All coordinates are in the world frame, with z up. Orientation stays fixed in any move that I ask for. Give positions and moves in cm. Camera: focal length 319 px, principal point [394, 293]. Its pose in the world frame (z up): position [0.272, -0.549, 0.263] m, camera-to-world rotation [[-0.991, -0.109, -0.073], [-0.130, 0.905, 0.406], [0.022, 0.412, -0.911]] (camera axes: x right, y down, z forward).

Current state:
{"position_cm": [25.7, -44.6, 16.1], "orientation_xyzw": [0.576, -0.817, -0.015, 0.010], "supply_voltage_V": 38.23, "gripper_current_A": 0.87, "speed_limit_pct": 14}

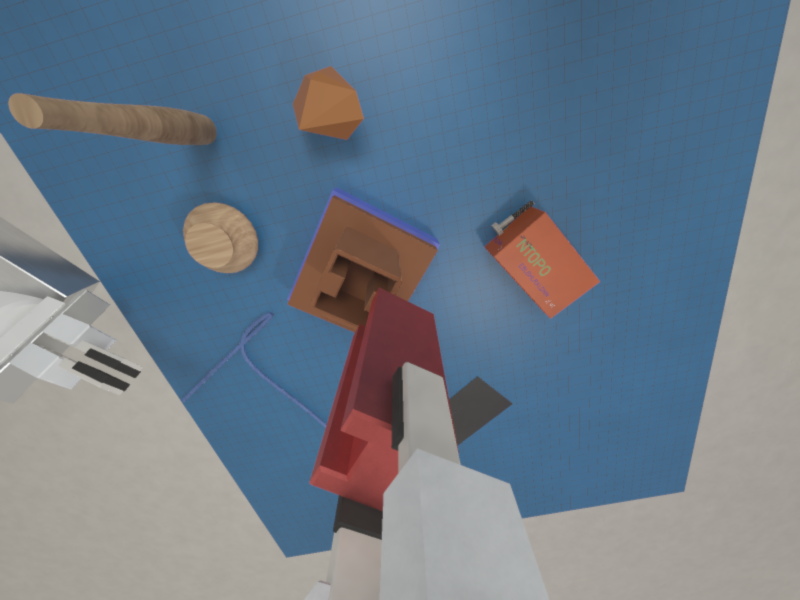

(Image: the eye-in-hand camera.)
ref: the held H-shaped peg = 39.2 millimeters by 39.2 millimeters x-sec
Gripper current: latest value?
0.87 A
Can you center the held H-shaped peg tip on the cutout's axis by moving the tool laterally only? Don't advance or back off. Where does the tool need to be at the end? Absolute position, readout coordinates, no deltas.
[28.4, -45.8, 16.1]
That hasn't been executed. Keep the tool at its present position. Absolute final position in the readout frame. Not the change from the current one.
[25.7, -44.6, 16.1]
